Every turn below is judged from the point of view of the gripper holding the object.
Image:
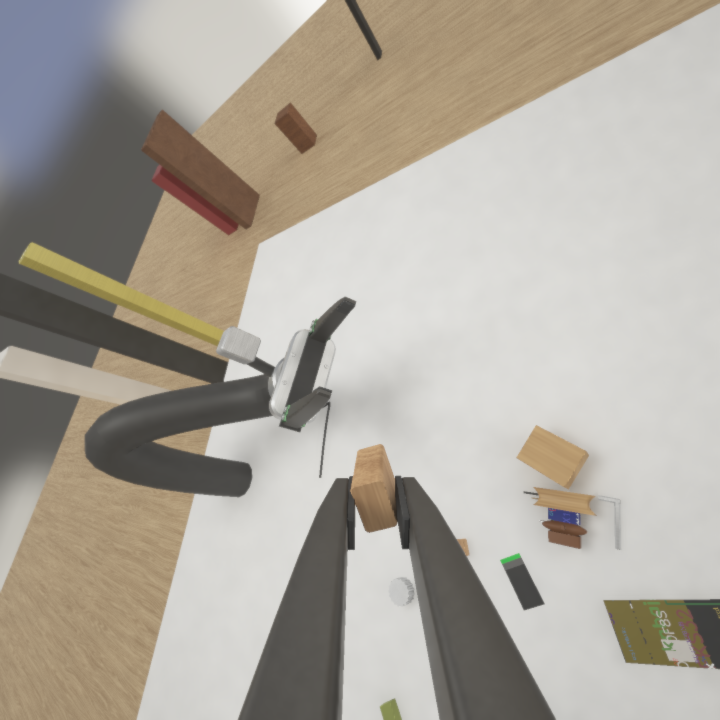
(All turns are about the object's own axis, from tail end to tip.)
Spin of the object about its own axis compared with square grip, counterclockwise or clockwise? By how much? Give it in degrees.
18 degrees counterclockwise

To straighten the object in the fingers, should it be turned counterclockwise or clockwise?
clockwise
